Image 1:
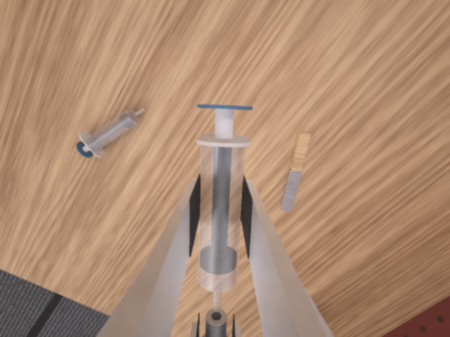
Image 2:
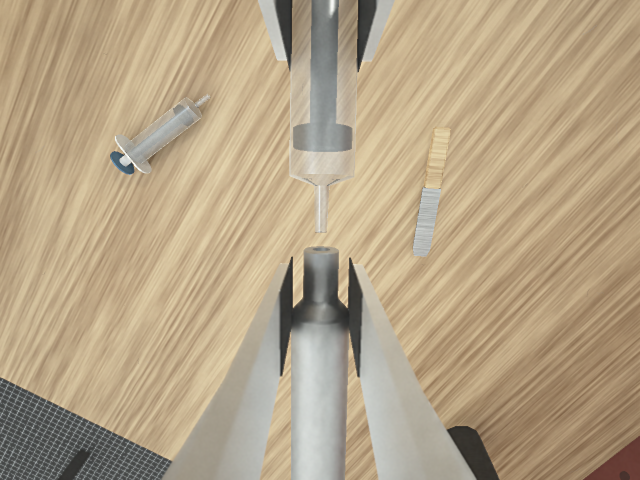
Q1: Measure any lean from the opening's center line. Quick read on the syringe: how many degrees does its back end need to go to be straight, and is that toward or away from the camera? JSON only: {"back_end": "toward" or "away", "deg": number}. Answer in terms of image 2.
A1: {"back_end": "toward", "deg": 5}
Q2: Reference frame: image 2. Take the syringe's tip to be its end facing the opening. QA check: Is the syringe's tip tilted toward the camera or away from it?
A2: The tip is tilted 5° toward the camera.
